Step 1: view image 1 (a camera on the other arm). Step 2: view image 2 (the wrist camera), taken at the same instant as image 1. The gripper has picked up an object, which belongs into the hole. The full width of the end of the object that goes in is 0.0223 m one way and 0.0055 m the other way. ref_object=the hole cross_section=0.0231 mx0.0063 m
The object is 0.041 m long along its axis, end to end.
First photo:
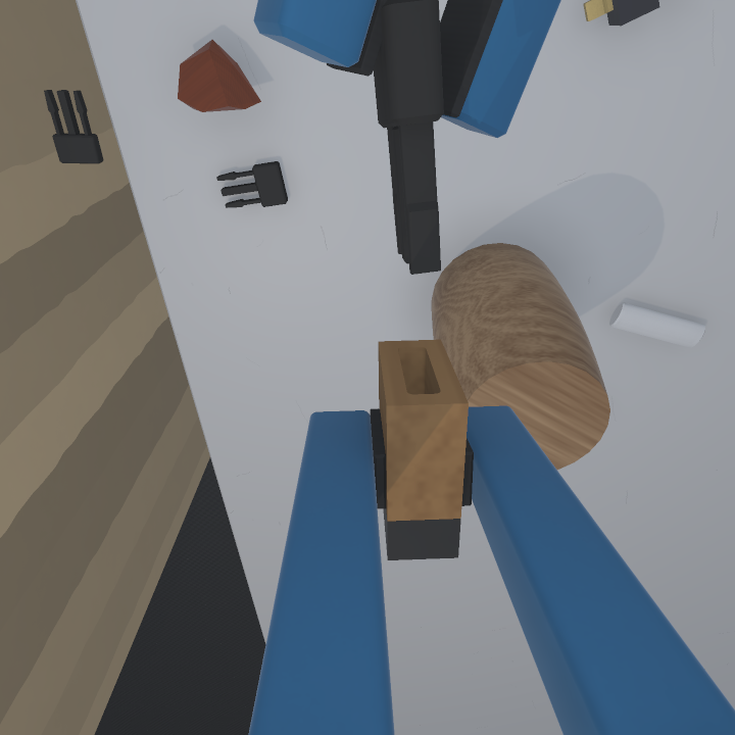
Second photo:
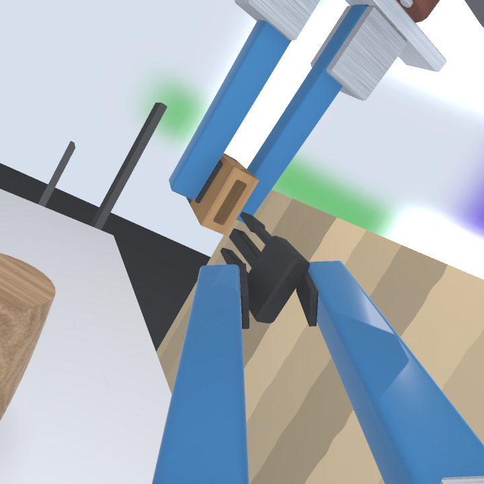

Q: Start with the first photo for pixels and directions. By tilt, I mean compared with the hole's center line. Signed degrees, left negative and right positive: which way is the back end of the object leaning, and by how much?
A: -5°

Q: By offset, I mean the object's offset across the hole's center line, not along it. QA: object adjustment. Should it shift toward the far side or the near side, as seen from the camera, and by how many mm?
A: Near side, 6.3 mm

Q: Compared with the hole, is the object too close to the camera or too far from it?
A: Too far

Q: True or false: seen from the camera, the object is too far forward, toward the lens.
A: False
